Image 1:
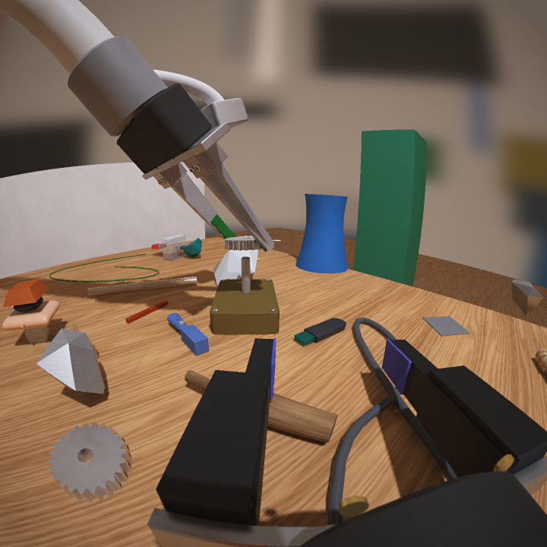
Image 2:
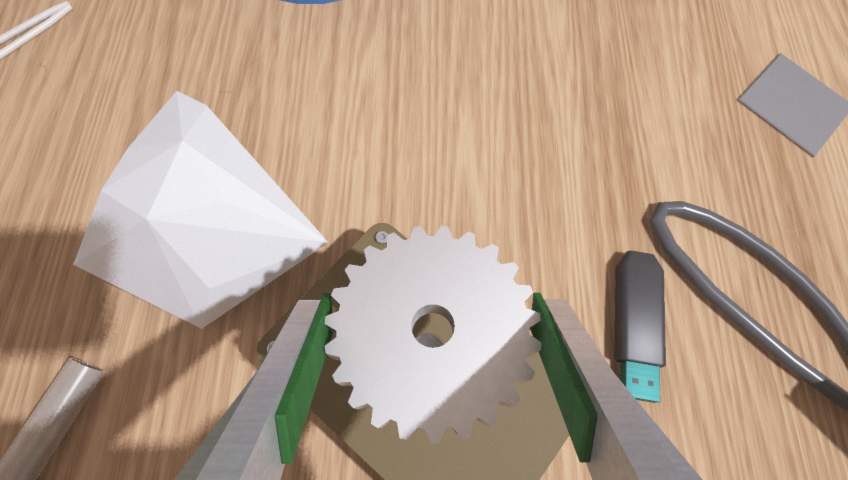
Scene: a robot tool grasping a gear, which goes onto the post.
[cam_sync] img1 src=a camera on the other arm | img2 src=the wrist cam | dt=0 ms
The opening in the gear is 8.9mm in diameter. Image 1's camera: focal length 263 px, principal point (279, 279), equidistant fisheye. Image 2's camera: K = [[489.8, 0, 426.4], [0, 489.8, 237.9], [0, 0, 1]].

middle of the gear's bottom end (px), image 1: (247, 247)
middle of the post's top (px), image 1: (245, 257)
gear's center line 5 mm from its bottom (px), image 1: (247, 241)
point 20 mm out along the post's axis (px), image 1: (245, 236)
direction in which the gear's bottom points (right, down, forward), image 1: [0.02, 0.97, 0.26]
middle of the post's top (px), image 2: (429, 350)
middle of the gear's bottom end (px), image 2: (432, 333)
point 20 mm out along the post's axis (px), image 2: (437, 336)
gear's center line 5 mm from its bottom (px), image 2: (432, 328)
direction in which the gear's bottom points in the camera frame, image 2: [0.00, 0.36, 0.93]
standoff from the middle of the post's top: 9.5 mm
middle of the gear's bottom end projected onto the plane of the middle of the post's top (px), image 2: (428, 339)
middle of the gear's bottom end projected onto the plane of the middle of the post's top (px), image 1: (247, 256)
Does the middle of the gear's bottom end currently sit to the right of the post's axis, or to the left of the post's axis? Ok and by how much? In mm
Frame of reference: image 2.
0.1 mm left
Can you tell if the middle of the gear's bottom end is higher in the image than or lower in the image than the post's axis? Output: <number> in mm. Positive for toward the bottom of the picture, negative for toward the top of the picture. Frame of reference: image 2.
-2.5
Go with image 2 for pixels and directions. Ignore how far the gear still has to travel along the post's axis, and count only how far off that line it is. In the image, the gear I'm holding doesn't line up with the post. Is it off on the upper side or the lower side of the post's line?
upper
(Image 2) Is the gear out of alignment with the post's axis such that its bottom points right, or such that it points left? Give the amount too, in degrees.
4° right
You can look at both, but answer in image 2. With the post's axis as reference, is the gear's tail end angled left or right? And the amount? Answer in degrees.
4° left
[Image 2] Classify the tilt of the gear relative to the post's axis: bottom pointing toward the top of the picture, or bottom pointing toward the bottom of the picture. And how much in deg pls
1° down
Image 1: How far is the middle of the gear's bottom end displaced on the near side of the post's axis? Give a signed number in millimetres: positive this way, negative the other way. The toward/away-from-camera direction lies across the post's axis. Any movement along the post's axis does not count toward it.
-1.7
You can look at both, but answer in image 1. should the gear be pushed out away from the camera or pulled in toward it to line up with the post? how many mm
pulled in toward the camera, 1.7 mm
